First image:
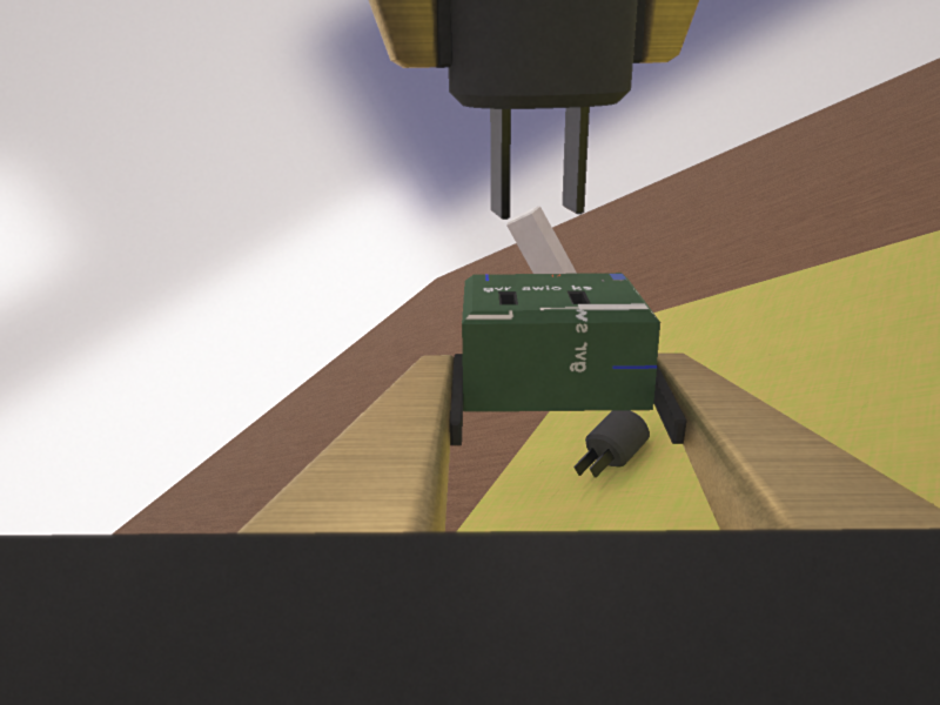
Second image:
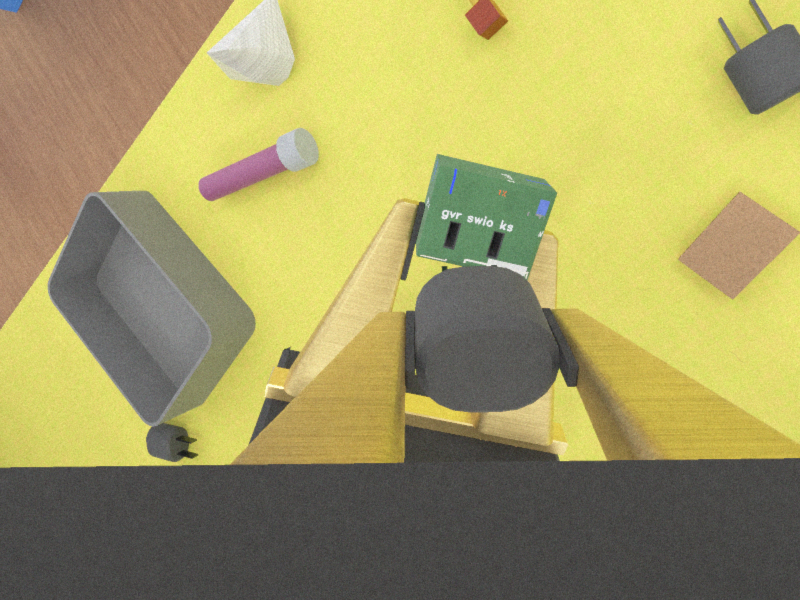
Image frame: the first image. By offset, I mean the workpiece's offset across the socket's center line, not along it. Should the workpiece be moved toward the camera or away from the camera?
away from the camera
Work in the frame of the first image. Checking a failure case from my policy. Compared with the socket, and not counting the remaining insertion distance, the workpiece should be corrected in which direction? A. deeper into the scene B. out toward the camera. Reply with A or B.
A
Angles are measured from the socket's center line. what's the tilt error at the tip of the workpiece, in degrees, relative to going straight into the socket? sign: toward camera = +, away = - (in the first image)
-2°
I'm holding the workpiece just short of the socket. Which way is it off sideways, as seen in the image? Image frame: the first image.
Left.
